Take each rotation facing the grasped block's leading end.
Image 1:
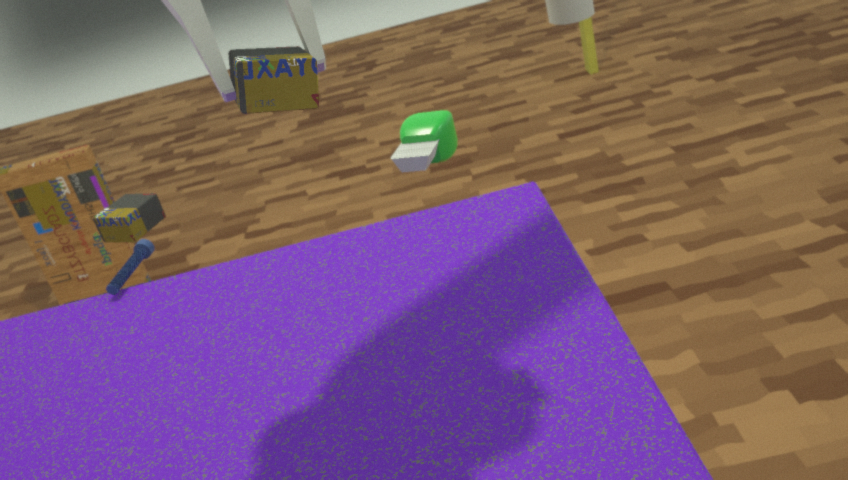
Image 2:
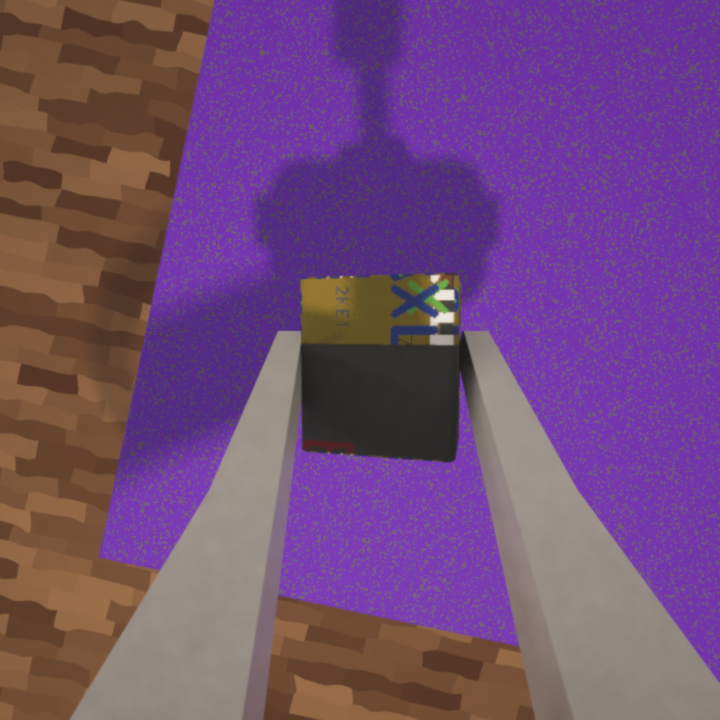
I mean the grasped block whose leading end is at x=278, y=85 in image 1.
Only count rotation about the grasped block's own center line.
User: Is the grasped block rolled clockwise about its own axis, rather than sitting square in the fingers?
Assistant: yes
